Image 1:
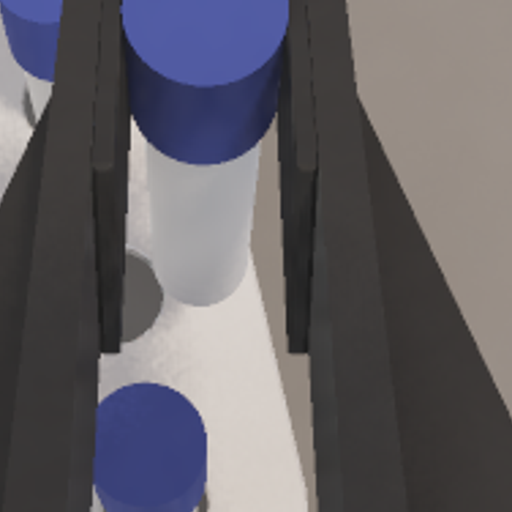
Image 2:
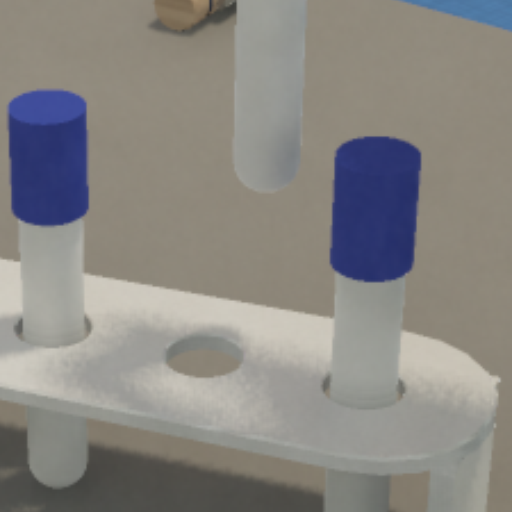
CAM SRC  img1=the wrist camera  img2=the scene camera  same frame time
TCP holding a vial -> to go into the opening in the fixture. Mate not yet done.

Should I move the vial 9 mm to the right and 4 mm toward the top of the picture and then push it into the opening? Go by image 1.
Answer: No. That move goes the wrong way. Shift the vial 9 mm to the left and 4 mm toward the top of the picture. Then guide it straight in.
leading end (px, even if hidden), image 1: (199, 271)
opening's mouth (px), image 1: (112, 294)
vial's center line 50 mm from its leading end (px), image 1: (203, 70)
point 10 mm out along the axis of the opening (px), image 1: (107, 268)
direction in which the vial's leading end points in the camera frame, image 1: [-0.01, 0.35, 0.94]
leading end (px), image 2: (265, 188)
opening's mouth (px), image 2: (204, 355)
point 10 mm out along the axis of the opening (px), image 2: (204, 291)
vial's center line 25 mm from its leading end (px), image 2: (271, 10)
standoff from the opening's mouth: 22 mm
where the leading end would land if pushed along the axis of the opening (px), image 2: (261, 331)
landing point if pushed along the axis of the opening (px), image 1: (200, 327)
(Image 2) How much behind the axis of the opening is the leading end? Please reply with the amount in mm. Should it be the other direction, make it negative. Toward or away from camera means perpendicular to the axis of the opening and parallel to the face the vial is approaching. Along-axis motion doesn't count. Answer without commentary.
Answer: 6
